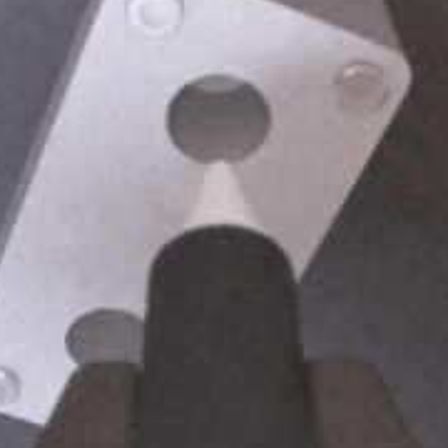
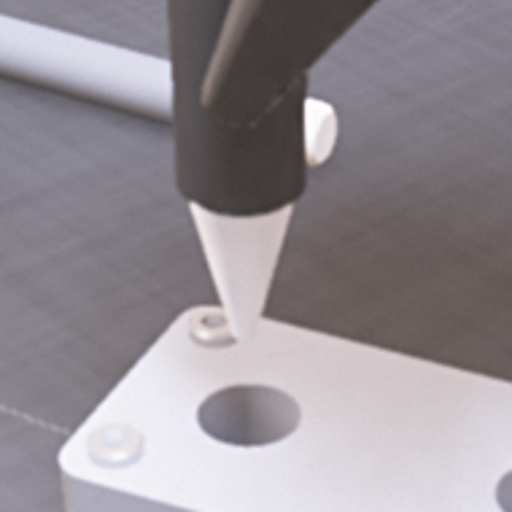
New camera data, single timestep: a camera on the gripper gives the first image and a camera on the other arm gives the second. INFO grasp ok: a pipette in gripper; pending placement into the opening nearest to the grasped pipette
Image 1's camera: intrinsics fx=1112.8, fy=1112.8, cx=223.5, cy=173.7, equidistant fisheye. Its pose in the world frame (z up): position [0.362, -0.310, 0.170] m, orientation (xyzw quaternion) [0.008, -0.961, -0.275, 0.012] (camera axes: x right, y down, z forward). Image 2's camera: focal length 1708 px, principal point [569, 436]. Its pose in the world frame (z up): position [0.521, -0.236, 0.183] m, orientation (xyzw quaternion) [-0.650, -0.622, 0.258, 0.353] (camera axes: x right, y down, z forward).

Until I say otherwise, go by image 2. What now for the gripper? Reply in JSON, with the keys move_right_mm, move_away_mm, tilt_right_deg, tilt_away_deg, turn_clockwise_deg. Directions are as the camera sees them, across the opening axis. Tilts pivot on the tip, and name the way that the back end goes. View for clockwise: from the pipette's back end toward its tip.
{"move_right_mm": 0.4, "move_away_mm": 0.0, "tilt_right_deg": 0, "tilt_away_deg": 0, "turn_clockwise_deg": 0}
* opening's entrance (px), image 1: [218, 120]
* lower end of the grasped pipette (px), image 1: [219, 170]
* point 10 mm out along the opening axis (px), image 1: [219, 165]
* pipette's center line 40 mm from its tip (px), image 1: [223, 436]
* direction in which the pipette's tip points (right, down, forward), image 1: [-0.01, -0.53, 0.85]
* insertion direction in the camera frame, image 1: [-0.02, -0.53, 0.85]
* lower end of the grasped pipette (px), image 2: [244, 334]
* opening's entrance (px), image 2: [248, 414]
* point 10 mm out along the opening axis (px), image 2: [247, 346]
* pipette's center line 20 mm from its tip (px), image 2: [241, 182]
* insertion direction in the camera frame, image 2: [-0.10, 0.78, 0.62]
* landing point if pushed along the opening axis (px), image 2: [245, 414]
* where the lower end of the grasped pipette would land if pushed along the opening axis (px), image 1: [218, 117]
